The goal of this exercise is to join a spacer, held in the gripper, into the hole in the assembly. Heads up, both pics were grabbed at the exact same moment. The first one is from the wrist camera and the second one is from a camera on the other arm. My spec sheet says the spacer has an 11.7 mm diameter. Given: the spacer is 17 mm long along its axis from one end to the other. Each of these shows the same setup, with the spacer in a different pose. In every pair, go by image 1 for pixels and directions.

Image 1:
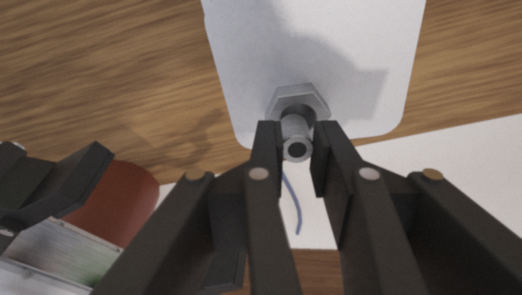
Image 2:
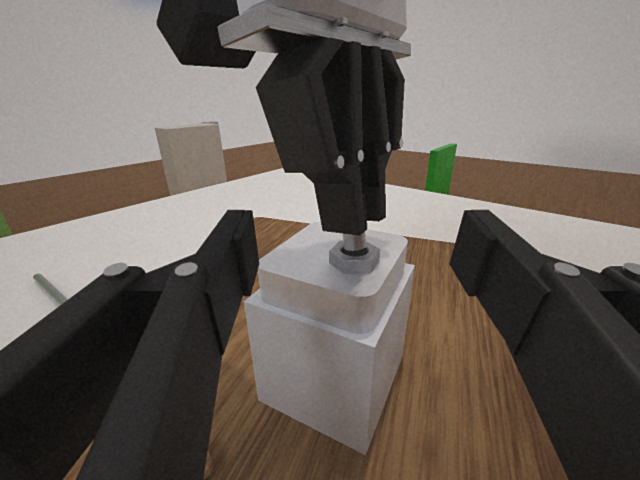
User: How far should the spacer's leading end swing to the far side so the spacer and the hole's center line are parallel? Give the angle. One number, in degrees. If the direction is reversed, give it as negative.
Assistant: -8
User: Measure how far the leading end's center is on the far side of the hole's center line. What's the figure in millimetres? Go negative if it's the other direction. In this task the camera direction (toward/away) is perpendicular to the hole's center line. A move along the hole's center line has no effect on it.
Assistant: +0.9
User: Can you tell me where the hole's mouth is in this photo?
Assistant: [297, 119]

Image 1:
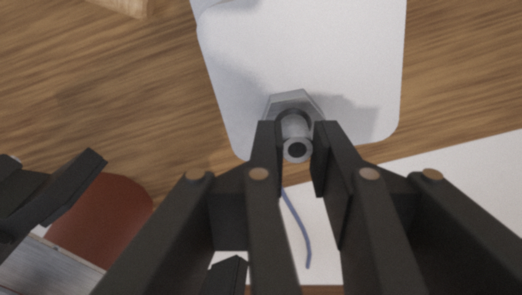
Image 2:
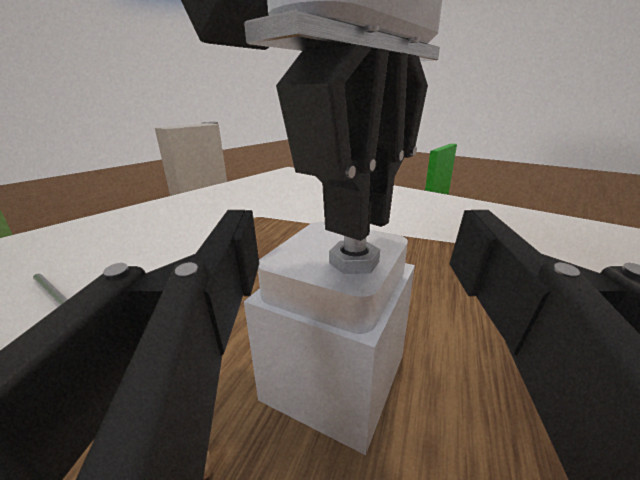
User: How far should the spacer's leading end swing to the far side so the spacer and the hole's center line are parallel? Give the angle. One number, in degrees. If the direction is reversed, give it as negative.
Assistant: 0
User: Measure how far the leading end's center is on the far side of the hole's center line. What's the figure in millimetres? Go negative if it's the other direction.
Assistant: 0.0
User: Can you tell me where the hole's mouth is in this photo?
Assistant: [292, 125]

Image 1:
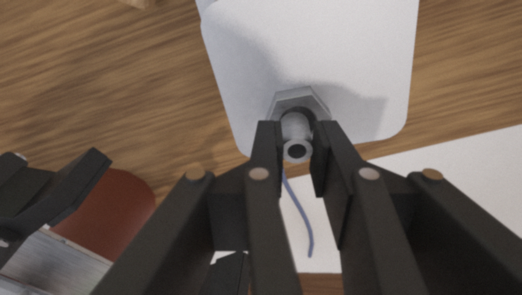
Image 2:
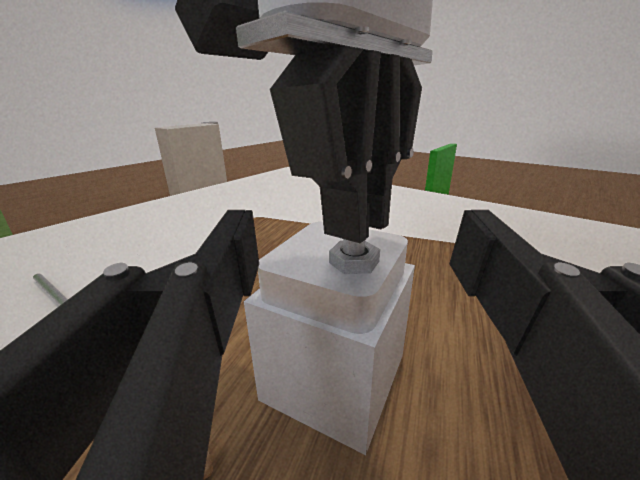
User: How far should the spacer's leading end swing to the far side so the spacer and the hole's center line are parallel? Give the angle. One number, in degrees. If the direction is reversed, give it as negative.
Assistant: +3
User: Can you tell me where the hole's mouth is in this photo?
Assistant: [298, 123]

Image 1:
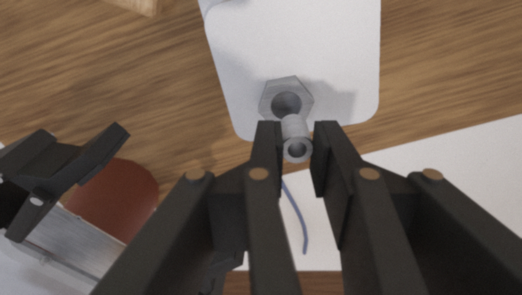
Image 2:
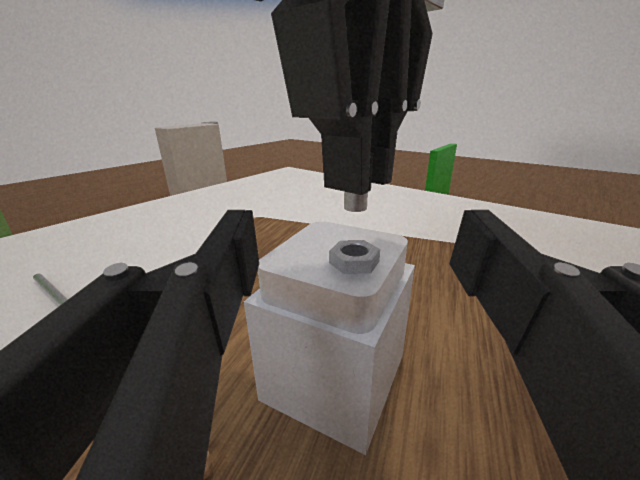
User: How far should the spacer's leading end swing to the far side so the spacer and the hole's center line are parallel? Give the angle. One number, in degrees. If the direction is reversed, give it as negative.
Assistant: 0
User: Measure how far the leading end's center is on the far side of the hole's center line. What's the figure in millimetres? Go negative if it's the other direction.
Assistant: -0.9
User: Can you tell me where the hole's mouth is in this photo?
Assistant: [286, 107]
